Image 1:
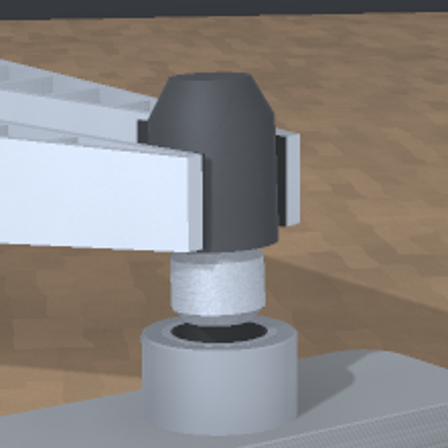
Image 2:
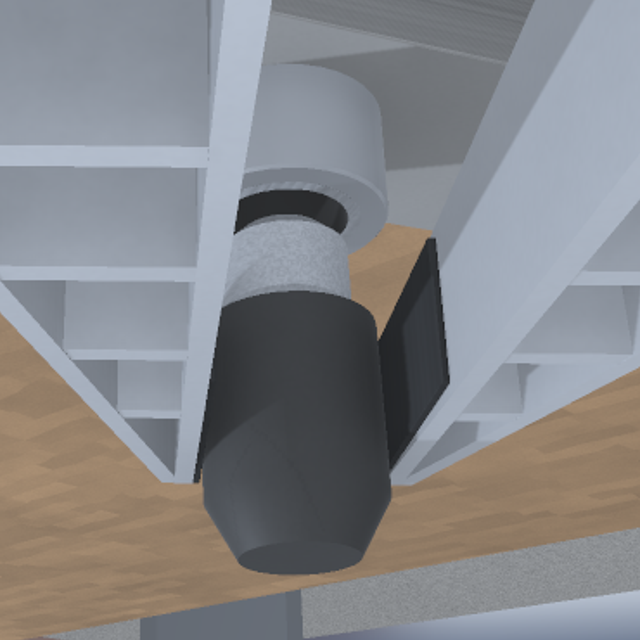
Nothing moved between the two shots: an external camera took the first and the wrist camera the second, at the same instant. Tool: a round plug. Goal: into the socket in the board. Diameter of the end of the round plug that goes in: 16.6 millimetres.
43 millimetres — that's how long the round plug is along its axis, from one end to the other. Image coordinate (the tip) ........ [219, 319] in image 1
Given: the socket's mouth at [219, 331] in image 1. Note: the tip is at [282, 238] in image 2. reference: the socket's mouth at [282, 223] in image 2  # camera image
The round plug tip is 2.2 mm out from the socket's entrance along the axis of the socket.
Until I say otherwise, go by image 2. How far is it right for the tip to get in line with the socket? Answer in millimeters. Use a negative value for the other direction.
0

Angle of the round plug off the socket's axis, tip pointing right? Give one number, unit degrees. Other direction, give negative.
-1

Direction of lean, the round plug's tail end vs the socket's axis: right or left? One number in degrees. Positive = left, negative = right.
-1

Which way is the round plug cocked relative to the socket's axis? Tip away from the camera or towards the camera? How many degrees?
2° away

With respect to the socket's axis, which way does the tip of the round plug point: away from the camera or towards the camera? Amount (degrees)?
2° away
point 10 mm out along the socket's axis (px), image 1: [218, 276]
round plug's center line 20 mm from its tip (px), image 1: [214, 208]
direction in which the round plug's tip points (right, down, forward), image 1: [0.04, 0.99, 0.15]
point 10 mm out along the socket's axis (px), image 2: [285, 291]
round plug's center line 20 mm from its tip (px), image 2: [289, 376]
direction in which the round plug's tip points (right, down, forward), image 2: [0.00, -0.91, 0.42]
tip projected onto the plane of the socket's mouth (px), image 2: [281, 223]
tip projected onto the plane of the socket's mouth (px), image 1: [219, 331]
